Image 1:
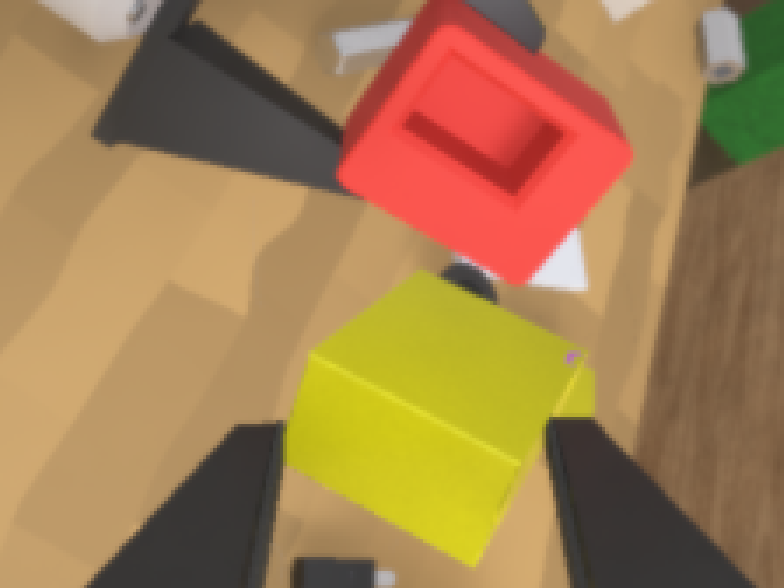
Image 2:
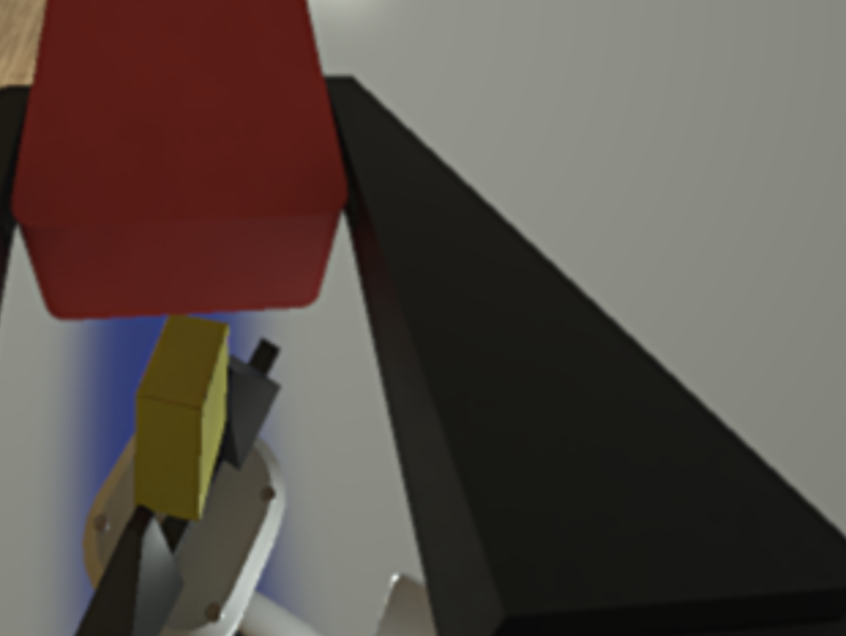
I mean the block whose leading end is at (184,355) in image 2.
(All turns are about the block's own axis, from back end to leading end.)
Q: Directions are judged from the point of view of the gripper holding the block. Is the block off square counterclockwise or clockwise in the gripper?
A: Clockwise
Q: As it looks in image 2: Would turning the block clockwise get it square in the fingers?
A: Yes
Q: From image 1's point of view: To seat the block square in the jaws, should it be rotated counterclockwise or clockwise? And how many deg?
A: Counterclockwise, 20 degrees
